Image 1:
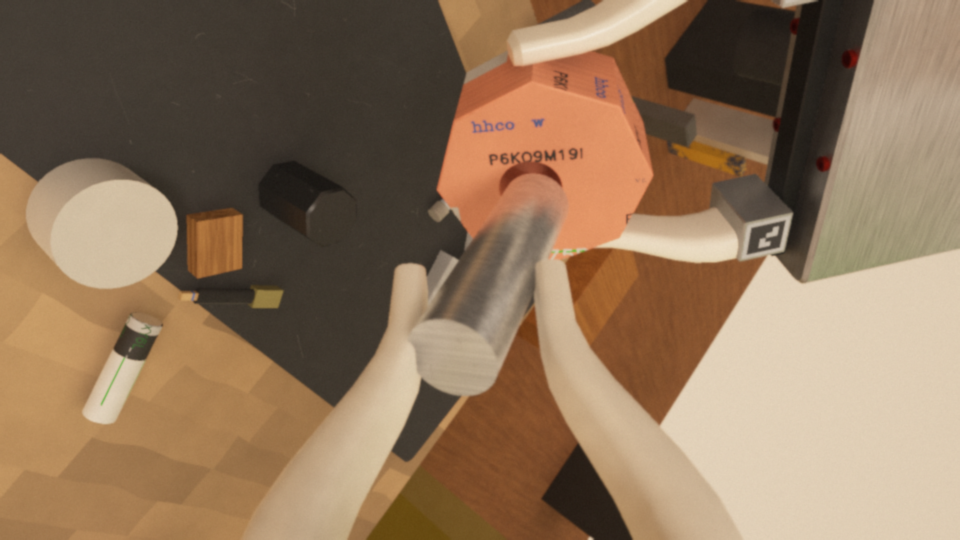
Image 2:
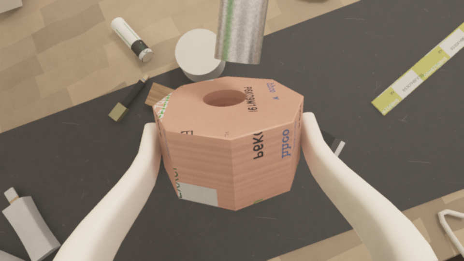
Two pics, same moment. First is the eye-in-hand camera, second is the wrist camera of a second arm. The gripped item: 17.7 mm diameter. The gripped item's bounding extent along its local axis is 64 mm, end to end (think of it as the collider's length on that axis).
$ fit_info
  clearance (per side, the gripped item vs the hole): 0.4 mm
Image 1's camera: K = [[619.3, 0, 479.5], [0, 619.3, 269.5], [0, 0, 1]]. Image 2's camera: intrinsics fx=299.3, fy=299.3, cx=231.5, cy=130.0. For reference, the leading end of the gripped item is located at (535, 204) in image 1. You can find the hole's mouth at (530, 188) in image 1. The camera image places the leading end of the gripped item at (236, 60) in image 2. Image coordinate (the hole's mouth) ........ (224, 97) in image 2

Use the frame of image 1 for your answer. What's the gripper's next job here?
Tilt the gripped item's tail end 12° right and 9° away from the camera, pivoting on its leading end. Move the gripped item 1.7 mm left and 6.1 mm away from the camera. Then slide it straight in.
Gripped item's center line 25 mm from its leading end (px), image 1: (510, 251)
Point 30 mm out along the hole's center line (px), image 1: (525, 255)
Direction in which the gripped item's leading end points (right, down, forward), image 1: [0.31, -0.52, 0.80]
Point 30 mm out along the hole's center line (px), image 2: (219, 22)
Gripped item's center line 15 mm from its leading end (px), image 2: (241, 19)
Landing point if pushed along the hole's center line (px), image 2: (238, 99)
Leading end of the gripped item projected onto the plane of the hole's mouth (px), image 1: (537, 171)
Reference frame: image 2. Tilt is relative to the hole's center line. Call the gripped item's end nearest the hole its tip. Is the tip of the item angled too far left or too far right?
Too far left
